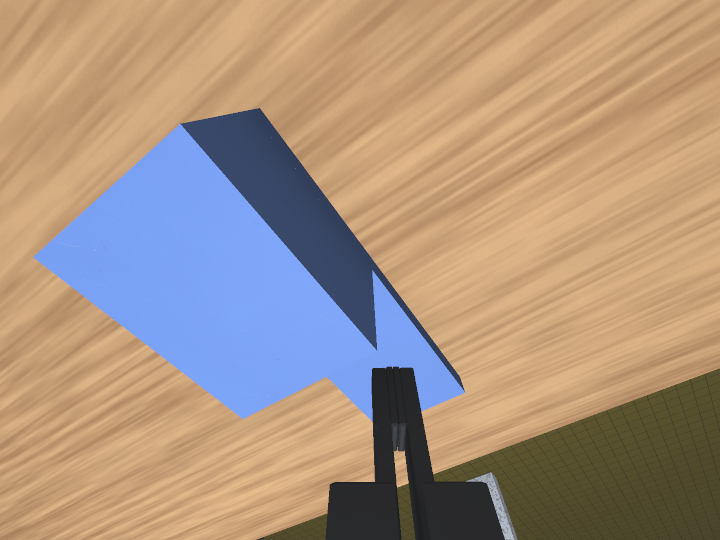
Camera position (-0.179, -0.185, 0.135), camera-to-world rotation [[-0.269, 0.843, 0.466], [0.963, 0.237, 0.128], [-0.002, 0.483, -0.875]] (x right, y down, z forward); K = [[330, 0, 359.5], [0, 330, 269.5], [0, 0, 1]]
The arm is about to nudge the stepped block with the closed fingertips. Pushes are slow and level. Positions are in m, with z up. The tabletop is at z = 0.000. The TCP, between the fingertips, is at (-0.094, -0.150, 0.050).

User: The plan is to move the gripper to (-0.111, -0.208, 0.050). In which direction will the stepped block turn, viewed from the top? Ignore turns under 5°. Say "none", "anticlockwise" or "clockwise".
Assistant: none

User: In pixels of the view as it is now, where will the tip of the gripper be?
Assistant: (230, 305)

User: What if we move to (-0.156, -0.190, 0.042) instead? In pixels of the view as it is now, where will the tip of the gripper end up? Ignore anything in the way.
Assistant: (320, 172)

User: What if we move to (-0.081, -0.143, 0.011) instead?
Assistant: (389, 338)

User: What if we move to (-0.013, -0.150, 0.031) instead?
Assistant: (340, 457)

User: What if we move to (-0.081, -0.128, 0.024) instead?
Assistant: (423, 363)

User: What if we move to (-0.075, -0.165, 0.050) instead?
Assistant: (336, 405)

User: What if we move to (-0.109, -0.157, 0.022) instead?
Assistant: (380, 297)

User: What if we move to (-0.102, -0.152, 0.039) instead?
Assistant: (390, 340)

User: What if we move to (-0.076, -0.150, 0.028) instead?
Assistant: (375, 367)
